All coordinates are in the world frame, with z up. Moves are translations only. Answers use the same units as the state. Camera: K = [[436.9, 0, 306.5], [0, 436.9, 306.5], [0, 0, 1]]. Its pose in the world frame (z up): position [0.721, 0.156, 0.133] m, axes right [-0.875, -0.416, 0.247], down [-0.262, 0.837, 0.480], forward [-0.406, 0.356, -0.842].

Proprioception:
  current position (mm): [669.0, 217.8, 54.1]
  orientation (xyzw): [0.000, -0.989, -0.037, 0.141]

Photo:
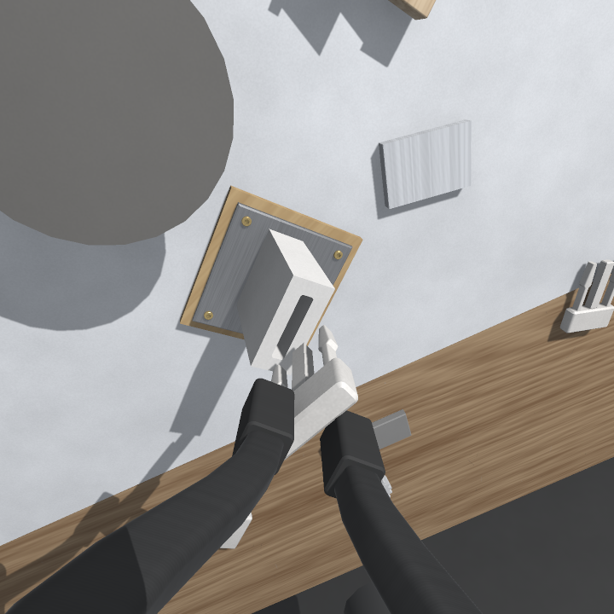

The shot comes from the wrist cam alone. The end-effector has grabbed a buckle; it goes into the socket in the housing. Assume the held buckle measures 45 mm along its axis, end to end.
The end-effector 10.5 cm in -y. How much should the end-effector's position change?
[0.0, -105.0, 0.0]
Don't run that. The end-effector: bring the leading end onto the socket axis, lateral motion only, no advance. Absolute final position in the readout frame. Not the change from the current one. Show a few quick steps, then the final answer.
Now at [669.0, 217.8, 54.1]
Move by [2.1, -1.8, 0.0]
x: 669.0 + 2.1 = 671.1
y: 217.8 - 1.8 = 216.0
z: 54.1 + 0.0 = 54.1
Answer: [671.1, 216.0, 54.1]
